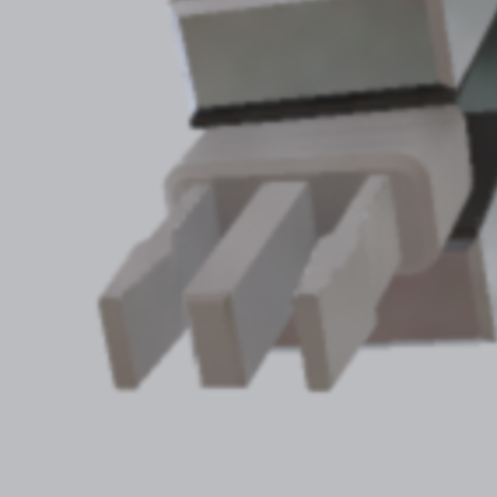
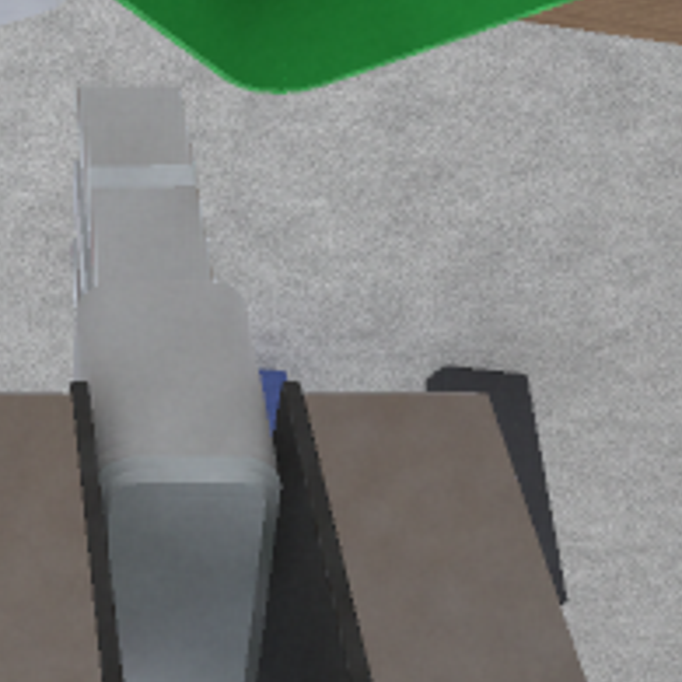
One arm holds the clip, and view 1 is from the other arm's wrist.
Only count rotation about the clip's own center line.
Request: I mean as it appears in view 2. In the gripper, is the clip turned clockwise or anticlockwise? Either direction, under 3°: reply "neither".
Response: neither

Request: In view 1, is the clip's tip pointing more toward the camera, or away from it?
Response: toward

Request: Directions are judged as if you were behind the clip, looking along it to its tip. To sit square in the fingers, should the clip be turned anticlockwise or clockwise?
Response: clockwise

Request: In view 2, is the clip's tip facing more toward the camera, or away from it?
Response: away
